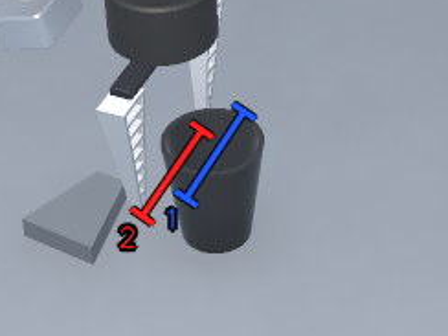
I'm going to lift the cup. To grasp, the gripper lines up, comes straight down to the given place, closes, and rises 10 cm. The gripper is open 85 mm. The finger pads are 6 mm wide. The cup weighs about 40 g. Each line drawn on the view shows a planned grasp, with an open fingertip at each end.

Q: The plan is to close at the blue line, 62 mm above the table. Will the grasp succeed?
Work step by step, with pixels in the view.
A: Open fingertips: (186, 198) and (244, 111)
Way in: clear.
The fingers overlap it by 10 mm from their tips.
Width at the pads: 60 mm
Once gripped, the pads press on it head-on.
Weight: about 40 g
Center of mass: (214, 188), 5 mm horizontally from the middle of where it's gripped
The pads can hold that.
Answer: Yes
